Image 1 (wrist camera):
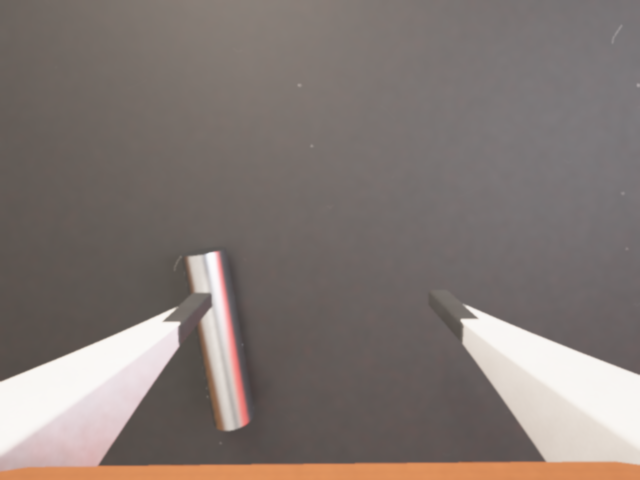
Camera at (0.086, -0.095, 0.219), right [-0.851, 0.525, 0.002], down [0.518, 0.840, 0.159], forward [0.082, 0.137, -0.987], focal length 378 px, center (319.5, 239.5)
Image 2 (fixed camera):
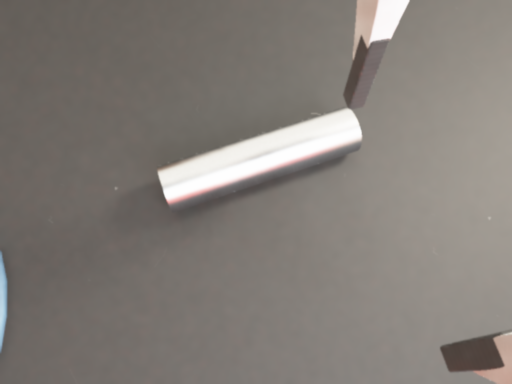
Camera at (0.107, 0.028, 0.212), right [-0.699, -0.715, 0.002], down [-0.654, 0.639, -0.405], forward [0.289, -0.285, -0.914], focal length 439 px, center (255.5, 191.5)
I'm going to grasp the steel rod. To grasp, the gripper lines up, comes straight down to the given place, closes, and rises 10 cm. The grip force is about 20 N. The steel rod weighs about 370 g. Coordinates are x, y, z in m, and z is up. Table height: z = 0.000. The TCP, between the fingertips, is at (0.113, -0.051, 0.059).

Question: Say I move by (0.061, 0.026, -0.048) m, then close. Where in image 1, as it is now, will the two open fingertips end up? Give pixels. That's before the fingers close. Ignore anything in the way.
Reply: (175, 362) and (336, 361)

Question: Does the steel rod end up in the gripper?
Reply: Yes.

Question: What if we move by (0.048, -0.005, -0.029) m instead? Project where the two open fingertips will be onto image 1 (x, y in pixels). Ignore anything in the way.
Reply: (146, 321) and (327, 319)

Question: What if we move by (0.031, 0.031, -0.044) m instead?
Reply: (220, 347) and (386, 345)

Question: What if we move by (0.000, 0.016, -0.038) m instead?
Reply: (248, 302) and (422, 300)

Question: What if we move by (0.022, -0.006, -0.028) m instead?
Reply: (186, 294) and (370, 292)
